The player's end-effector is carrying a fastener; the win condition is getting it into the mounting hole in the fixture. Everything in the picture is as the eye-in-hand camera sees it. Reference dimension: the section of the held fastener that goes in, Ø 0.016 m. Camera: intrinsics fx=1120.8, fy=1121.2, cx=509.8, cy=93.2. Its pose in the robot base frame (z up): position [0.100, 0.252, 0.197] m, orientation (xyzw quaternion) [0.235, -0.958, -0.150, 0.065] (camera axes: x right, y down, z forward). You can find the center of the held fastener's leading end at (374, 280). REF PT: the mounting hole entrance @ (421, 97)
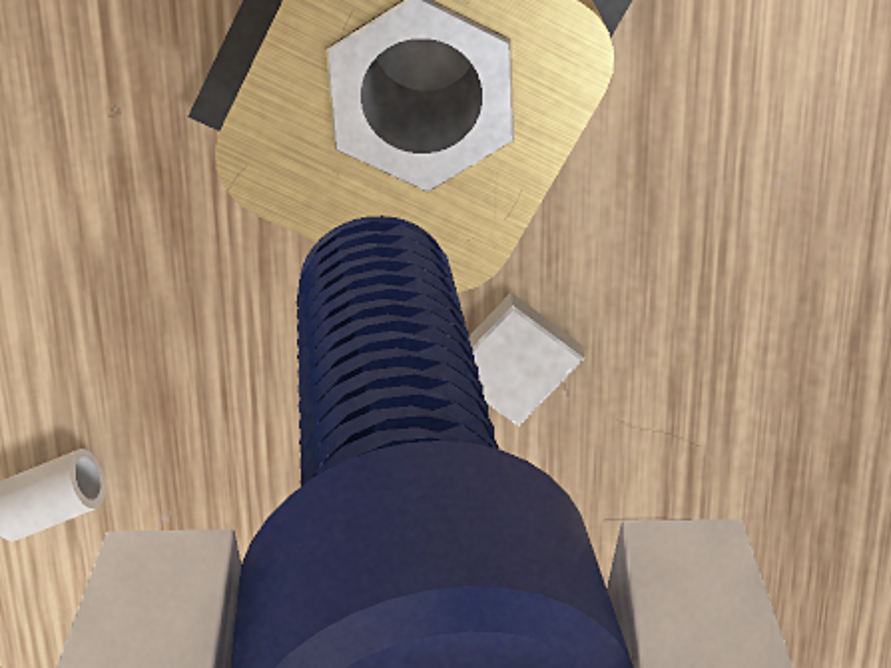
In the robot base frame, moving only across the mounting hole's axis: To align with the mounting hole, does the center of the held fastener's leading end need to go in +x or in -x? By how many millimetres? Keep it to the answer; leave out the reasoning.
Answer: -x, 1.8 mm
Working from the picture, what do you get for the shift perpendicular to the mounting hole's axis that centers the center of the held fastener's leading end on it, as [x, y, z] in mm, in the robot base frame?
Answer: [-1.8, -5.0, 0.0]
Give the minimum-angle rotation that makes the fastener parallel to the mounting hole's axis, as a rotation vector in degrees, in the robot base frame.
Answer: [-1, 8, 0]
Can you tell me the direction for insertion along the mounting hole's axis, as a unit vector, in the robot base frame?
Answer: [0.00, 0.00, -1.00]
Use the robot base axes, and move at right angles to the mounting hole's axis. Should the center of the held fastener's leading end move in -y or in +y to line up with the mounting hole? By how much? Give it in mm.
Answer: -y, 5.0 mm
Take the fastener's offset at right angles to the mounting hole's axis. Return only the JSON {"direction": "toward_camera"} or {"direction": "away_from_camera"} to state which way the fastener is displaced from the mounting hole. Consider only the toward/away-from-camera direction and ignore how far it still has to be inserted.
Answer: {"direction": "away_from_camera"}
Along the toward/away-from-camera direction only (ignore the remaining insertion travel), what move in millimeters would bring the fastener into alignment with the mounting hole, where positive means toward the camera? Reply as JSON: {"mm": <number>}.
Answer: {"mm": 4.0}
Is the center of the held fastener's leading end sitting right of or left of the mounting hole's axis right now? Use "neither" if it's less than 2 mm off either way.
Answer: Left
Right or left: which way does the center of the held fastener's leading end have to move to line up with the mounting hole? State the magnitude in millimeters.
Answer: Right, 3.5 mm
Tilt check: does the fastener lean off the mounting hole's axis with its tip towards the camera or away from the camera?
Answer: Towards
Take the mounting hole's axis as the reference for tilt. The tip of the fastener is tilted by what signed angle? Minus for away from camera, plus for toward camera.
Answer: +2°
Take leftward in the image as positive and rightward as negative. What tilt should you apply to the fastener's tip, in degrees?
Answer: -8°
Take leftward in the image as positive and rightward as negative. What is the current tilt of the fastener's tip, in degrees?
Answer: 8°
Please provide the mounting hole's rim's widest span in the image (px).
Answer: 122 px
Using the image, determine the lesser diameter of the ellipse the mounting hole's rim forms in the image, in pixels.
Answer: 114 px
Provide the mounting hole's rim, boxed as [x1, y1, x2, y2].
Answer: [360, 38, 482, 153]
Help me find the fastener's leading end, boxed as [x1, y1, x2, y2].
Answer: [303, 217, 444, 340]
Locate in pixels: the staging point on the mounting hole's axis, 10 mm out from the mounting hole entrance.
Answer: (420, 121)
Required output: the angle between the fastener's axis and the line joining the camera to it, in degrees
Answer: 31 degrees
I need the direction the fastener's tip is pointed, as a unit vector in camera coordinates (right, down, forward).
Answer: [-0.18, -0.37, 0.91]
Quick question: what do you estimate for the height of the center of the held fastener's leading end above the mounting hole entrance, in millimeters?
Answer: 47.9 mm
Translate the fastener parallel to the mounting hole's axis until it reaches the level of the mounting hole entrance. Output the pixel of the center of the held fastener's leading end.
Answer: (394, 121)
